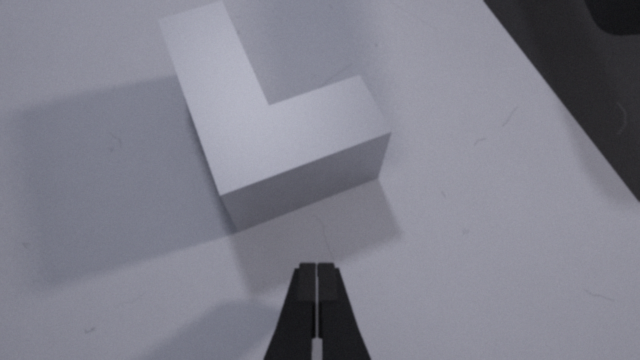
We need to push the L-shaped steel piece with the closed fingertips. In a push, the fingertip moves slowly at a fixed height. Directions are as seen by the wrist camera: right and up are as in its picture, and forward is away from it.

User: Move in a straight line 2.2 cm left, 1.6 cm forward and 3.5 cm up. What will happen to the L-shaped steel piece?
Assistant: It slides, and turns clockwise by about 15° (seen from above).

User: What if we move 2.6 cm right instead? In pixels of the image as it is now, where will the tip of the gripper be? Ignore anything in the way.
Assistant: (396, 279)

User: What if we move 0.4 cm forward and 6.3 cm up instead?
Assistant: (317, 87)

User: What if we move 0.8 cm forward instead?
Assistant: (317, 273)

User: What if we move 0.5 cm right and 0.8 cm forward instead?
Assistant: (333, 274)
